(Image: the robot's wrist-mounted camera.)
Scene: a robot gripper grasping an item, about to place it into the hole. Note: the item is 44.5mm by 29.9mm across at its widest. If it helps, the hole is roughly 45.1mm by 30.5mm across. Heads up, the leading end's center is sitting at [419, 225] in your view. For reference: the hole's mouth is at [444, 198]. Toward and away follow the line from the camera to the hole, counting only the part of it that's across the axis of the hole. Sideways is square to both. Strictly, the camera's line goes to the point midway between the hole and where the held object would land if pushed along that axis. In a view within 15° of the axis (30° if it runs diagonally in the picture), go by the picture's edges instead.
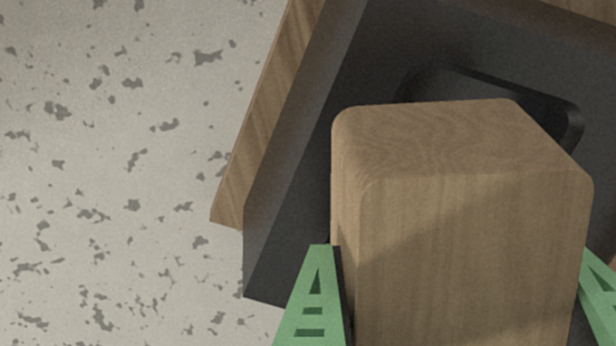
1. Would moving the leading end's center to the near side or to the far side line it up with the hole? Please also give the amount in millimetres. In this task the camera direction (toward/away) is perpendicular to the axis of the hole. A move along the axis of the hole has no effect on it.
Far side, 6.1 mm
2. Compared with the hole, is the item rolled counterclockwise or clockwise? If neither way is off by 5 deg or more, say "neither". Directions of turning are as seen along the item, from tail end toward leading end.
Counterclockwise
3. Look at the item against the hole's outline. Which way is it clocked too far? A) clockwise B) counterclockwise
B
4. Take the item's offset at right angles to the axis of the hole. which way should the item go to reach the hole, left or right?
right
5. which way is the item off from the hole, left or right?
left
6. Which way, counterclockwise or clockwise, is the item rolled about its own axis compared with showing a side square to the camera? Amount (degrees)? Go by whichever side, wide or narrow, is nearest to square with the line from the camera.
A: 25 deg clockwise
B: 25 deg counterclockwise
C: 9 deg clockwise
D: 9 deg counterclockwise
A
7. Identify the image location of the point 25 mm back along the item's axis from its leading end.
[460, 312]
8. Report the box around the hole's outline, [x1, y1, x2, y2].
[323, 64, 582, 311]
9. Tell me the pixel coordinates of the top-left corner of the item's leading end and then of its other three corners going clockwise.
[331, 107], [524, 96], [495, 329], [329, 335]
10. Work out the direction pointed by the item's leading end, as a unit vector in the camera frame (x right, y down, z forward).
[0.03, -0.44, 0.90]
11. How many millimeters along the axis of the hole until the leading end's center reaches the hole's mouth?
15.1 mm
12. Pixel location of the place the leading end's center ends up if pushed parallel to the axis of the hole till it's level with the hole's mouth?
[403, 183]
